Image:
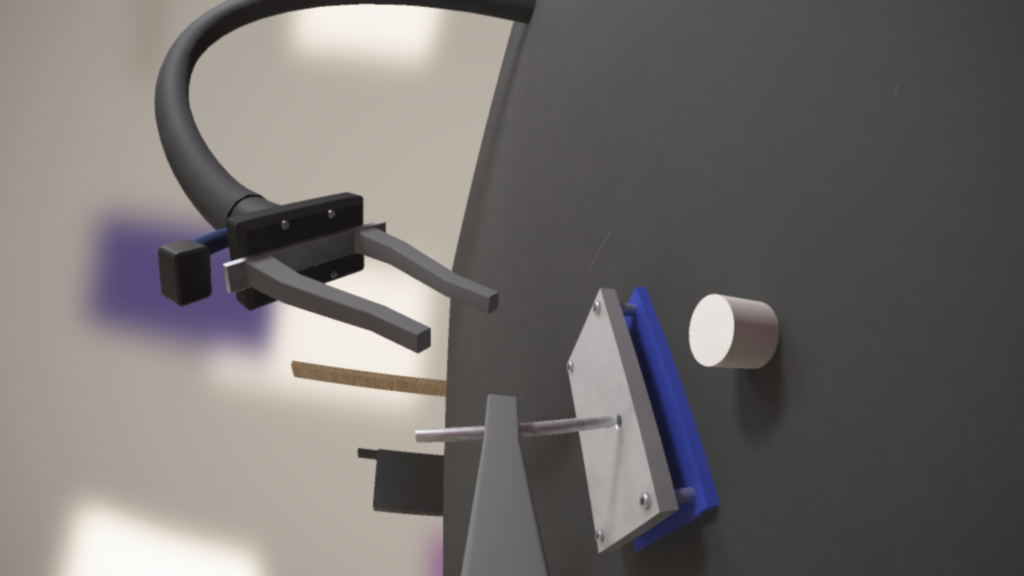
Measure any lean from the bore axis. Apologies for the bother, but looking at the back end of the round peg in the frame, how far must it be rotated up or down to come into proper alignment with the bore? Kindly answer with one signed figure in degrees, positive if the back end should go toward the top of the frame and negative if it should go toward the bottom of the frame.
+6°

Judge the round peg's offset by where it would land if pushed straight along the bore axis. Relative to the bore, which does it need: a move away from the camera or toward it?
away

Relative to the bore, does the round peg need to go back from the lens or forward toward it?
Back from the lens, 2.5 mm.

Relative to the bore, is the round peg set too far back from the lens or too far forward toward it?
Too far forward toward the lens, 2.5 mm.

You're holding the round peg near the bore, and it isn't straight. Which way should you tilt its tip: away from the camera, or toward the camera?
away

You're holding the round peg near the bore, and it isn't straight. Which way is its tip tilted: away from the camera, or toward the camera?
toward

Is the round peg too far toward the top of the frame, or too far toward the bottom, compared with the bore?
Too far toward the top

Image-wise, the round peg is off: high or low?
High

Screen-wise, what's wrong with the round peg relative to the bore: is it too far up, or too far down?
It's too far up on the screen.
